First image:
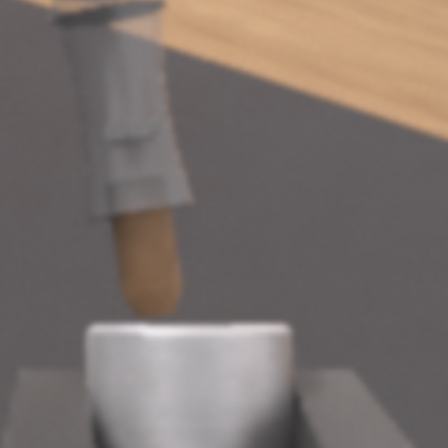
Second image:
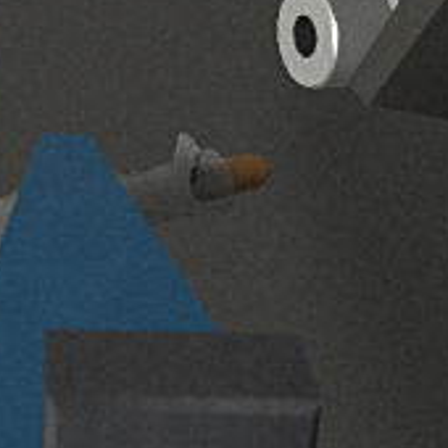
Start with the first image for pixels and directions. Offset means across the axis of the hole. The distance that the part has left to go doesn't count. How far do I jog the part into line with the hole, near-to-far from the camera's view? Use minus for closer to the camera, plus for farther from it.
-24.7 mm

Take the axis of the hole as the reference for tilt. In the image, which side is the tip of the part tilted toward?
Right

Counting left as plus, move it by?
-2.8 mm
